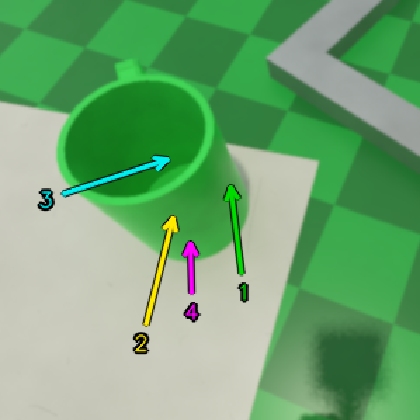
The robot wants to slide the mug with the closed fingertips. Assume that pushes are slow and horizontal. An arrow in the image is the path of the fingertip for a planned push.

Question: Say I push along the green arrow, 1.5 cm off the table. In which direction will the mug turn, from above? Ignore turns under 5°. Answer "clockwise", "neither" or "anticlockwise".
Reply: anticlockwise
